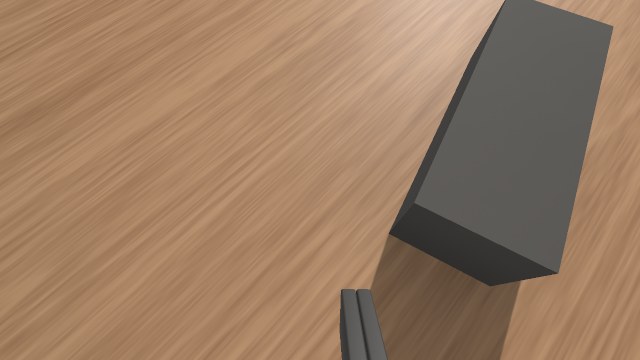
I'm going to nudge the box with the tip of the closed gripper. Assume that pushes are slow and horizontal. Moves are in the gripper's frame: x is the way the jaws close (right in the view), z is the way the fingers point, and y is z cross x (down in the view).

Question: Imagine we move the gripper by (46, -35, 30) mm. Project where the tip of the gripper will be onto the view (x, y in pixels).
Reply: (486, 162)

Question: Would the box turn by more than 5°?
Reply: No

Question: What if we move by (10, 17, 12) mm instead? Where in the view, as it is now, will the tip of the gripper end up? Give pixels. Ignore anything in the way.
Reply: (379, 328)

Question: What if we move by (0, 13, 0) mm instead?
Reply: (352, 346)

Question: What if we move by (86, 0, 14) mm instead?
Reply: (621, 280)

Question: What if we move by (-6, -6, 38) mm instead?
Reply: (329, 228)

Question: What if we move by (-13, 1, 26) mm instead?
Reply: (309, 260)
